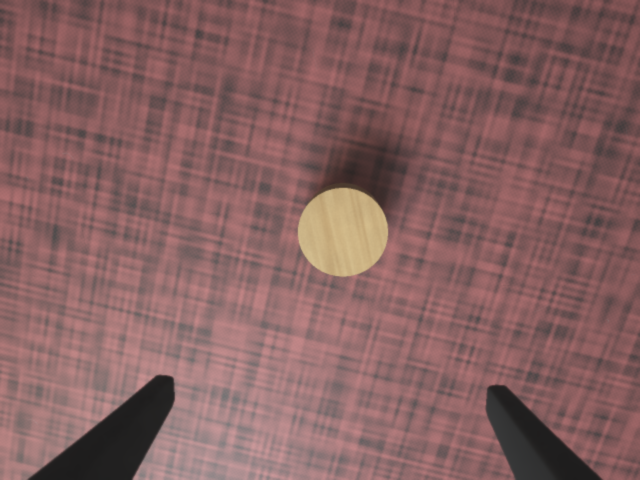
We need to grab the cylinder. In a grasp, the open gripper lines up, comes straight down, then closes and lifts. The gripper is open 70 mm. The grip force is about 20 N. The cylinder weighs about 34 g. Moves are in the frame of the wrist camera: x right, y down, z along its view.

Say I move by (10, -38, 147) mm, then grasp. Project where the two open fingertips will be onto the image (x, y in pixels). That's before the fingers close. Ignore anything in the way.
(276, 231) and (409, 234)

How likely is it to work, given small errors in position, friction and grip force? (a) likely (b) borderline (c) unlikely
c
